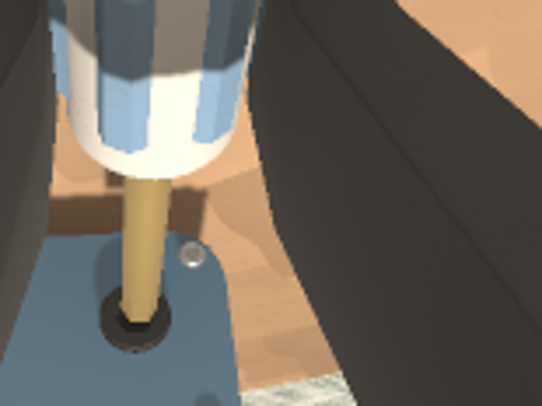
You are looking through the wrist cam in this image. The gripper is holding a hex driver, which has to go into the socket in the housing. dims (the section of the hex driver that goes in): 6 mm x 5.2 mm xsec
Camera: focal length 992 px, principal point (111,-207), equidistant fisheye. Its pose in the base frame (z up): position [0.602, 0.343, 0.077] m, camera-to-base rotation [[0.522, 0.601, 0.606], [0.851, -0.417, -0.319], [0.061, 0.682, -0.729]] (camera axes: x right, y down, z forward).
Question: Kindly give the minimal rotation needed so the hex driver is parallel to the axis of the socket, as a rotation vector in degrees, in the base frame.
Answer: [1, 2, 1]
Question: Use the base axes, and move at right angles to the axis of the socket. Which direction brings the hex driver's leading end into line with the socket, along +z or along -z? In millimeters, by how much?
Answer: 0 mm
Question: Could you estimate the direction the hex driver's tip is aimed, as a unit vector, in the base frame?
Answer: [0.85, -0.52, 0.04]
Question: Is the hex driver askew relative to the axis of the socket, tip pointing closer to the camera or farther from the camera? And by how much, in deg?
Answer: 3 degrees closer
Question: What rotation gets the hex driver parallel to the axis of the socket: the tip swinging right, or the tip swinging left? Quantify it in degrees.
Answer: 1 degree right
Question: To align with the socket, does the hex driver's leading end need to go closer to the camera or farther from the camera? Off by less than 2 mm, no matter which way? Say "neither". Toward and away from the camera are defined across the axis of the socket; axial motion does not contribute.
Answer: neither
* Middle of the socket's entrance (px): (135,315)
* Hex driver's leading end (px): (139,308)
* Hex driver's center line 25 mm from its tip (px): (143,253)
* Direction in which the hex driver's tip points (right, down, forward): [0.00, 0.76, 0.65]
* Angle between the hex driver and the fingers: 65 degrees
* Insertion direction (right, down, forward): [0.02, 0.73, 0.68]
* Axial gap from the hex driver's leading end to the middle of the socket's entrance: 4 mm
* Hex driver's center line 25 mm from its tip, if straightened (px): (139,260)
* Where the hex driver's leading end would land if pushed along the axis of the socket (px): (139,314)
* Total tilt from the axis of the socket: 3 degrees
